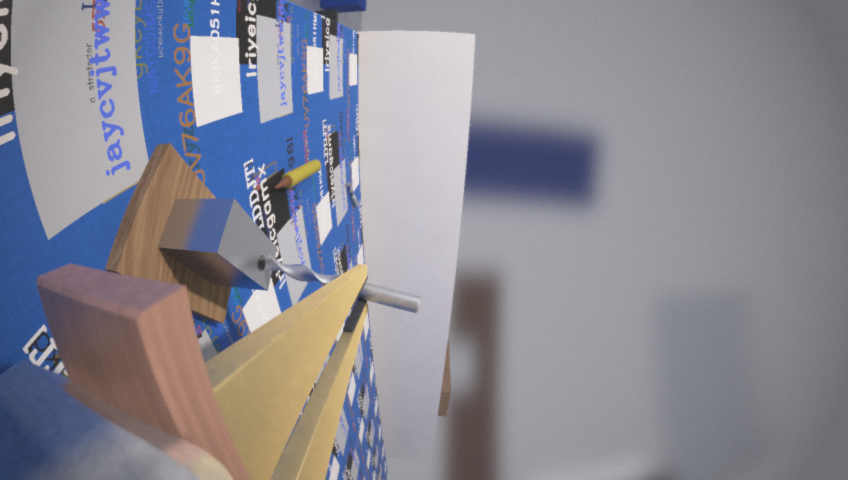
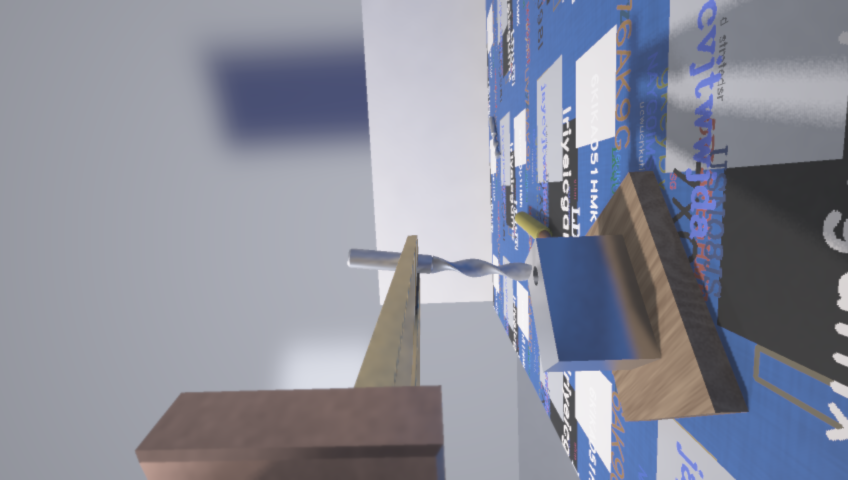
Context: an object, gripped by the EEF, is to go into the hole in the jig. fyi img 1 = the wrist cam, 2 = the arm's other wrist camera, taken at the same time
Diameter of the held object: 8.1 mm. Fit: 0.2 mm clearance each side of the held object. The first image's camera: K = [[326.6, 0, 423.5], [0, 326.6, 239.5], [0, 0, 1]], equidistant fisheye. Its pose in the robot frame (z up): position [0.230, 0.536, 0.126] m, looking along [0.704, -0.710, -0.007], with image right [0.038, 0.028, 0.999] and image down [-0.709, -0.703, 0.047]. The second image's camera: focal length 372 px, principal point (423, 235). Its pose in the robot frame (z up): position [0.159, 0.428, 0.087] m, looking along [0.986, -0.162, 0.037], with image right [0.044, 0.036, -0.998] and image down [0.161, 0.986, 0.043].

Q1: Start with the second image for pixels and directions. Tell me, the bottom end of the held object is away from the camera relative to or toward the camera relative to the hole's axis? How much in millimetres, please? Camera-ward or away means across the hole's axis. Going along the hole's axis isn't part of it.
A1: Away, 2.6 mm
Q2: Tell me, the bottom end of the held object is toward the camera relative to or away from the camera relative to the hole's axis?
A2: Away
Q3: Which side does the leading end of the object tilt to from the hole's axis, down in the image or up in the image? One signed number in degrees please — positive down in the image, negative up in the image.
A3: 7
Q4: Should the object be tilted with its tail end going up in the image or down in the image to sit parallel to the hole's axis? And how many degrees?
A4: Down, 7°
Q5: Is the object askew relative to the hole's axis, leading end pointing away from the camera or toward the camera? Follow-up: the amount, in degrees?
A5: Away, 9°
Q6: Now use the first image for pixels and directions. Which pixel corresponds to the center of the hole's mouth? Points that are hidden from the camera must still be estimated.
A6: (261, 263)
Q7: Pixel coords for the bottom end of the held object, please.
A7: (267, 262)
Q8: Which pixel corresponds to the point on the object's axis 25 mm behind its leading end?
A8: (311, 275)
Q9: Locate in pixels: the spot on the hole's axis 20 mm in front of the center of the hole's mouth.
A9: (297, 266)
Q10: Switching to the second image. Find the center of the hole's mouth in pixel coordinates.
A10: (535, 275)
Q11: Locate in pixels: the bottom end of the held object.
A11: (529, 272)
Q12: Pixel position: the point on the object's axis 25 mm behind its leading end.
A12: (473, 268)
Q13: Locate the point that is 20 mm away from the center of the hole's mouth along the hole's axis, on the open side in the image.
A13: (489, 277)
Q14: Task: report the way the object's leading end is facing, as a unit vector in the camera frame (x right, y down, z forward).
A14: [0.99, 0.09, 0.11]
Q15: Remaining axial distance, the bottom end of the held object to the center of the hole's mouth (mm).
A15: 2.1 mm
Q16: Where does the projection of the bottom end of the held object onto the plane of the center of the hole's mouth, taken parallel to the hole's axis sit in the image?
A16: (533, 272)
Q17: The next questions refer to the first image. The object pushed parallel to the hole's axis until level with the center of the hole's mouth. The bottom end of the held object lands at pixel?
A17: (264, 262)
